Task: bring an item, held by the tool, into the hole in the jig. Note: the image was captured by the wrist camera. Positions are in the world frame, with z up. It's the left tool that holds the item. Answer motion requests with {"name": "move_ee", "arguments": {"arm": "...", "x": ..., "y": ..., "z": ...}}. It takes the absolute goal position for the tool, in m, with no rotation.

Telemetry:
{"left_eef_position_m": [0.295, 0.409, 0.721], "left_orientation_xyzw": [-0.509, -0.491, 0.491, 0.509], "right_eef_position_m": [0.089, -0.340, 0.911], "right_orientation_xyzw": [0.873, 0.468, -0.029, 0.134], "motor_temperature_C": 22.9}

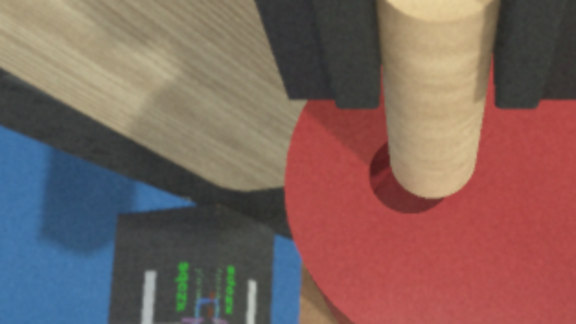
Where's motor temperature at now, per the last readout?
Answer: 22.9 C
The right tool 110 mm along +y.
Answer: {"name": "move_ee", "arguments": {"arm": "right", "x": 0.089, "y": -0.230, "z": 0.911}}
